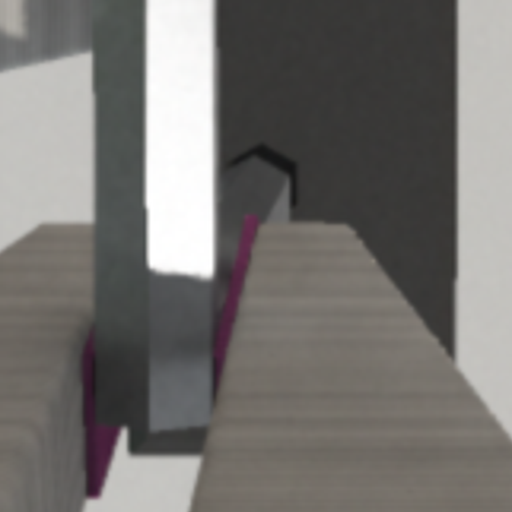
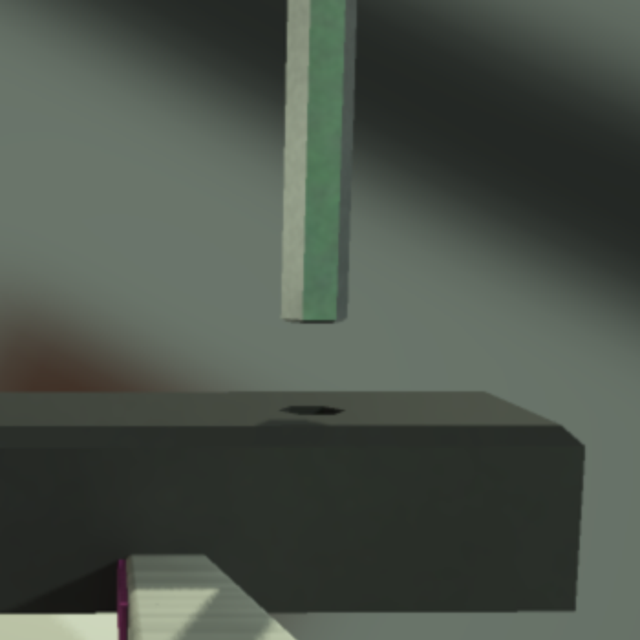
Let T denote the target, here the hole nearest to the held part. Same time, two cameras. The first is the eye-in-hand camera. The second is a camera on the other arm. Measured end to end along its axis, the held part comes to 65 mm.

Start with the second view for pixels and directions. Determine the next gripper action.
It's lined up and straight, so slide it straight in.

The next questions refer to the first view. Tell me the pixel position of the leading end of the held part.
[254, 196]

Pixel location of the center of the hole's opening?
[261, 184]

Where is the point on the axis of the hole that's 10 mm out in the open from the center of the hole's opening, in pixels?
[252, 199]

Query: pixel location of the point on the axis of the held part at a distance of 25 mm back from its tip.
[225, 242]

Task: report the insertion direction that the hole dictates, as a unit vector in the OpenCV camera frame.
[0.00, -0.07, 1.00]

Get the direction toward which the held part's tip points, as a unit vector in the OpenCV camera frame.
[0.00, -0.07, 1.00]

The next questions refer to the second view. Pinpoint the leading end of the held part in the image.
[314, 321]

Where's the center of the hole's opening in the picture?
[311, 410]

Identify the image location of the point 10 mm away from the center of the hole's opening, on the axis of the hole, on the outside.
[314, 300]

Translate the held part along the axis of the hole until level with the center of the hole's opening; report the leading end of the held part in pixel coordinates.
[311, 410]

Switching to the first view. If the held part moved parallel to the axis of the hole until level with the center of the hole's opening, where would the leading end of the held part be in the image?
[261, 184]
